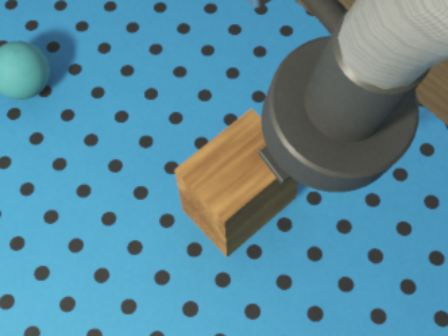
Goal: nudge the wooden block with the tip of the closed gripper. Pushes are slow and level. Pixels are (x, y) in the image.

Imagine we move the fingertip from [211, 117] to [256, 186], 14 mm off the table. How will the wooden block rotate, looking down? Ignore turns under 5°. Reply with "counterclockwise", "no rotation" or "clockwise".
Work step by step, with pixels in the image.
In the image, it goes mostly down.
The center of mass is at [238, 184]. Projected to the push's height, it's at [239, 197].
The push's line passes right of the center of mass.
Pushing down, right of the center of mass, turns it clockwise.
Answer: clockwise
